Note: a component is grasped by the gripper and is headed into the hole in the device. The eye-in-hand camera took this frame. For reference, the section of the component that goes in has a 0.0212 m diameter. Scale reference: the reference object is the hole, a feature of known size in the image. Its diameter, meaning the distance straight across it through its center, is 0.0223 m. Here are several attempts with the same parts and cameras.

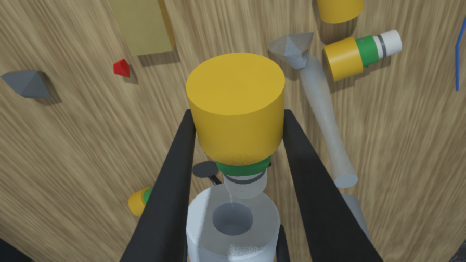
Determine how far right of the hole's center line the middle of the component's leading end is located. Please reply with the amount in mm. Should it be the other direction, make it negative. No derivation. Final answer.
5.6

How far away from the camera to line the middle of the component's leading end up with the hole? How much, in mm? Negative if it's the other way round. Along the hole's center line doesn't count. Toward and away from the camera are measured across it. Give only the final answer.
-1.0

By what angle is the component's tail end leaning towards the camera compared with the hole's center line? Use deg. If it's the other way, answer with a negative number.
10.6

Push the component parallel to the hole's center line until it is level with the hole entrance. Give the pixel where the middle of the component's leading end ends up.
(243,216)

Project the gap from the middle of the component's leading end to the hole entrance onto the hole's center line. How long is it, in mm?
26.9 mm

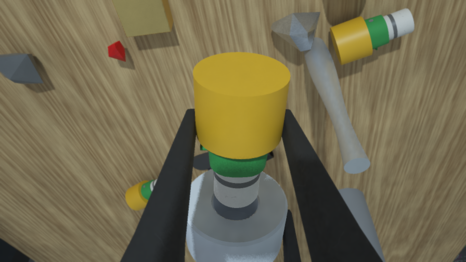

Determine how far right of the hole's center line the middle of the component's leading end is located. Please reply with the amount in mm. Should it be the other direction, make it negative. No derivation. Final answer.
0.0

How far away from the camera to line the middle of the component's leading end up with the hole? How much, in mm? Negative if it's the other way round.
0.1

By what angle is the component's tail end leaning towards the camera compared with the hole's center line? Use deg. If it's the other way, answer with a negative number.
0.2

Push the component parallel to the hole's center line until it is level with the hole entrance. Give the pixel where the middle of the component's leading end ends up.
(235,200)

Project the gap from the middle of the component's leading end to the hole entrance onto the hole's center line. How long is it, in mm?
6.8 mm

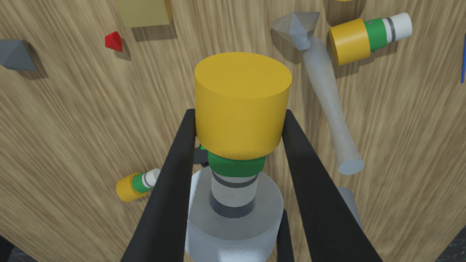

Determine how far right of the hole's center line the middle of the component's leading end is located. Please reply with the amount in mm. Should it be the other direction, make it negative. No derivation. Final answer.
0.2

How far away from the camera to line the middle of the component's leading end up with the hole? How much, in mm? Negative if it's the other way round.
0.4

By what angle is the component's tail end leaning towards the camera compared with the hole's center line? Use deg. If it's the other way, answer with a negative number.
0.2

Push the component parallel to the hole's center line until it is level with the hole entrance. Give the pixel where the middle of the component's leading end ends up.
(232,199)

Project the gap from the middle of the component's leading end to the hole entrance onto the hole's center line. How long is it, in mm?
6.6 mm

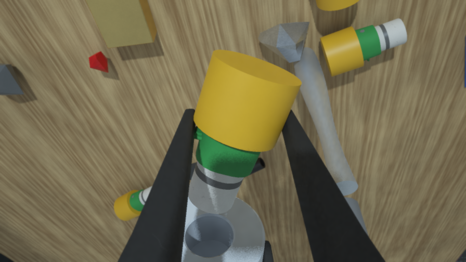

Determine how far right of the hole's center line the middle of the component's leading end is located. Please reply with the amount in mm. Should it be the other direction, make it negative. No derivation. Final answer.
0.8

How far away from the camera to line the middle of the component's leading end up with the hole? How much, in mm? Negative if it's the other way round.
-8.2

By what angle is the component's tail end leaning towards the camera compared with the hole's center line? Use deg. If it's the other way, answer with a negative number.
-11.3

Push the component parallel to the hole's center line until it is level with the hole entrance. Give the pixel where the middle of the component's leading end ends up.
(210,219)

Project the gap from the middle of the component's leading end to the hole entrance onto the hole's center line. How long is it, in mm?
14.8 mm

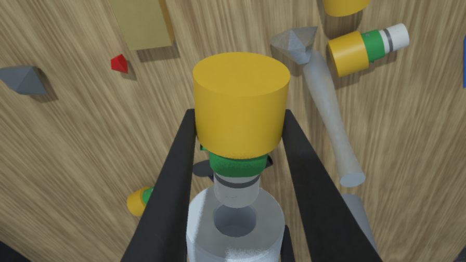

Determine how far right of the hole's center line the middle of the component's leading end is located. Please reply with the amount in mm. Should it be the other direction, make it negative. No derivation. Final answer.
0.0

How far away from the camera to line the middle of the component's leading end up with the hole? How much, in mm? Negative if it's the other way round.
0.0

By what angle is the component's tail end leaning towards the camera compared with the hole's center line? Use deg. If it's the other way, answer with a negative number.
0.0

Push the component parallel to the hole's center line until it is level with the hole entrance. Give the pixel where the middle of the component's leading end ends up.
(235,217)

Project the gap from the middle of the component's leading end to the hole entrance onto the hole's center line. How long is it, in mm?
19.4 mm

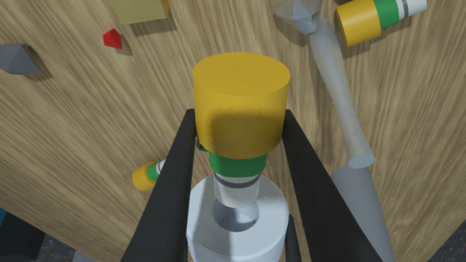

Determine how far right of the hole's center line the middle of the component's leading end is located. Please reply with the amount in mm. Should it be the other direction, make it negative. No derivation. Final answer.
0.2

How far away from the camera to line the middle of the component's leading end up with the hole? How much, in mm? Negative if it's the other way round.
-4.5

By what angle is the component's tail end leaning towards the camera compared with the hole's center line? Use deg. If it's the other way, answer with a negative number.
-6.3

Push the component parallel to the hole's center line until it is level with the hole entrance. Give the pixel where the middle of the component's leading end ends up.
(236,202)

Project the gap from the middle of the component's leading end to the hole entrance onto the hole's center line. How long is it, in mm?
8.7 mm

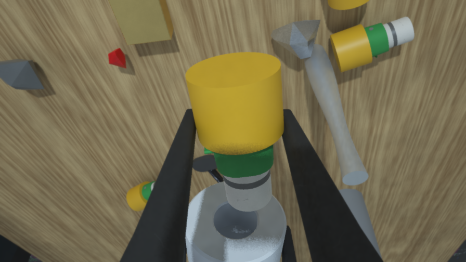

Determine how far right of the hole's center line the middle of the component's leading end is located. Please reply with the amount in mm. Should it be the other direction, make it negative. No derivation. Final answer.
5.9

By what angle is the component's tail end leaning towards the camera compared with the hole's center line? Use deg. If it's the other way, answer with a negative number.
-6.2

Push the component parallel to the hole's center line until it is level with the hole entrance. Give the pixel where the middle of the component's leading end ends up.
(247,219)

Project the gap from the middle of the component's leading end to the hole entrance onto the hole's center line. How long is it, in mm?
17.8 mm

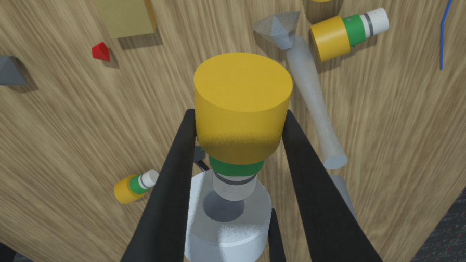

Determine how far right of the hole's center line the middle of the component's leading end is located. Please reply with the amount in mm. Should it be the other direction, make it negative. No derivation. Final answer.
4.7

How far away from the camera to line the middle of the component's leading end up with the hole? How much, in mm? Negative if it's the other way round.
1.1

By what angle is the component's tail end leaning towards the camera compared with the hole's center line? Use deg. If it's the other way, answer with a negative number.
5.7

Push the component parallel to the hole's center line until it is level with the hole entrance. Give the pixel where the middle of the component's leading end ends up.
(232,205)

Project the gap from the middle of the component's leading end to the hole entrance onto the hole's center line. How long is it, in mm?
17.3 mm
